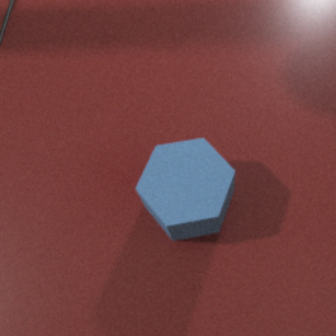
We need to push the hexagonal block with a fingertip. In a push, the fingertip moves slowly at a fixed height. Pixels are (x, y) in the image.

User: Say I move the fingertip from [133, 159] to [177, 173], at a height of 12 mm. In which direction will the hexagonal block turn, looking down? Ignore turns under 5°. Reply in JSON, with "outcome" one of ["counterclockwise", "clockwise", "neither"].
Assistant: {"outcome": "clockwise"}

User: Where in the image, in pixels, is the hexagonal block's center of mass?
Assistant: [188, 189]

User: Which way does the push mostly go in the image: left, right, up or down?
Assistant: right
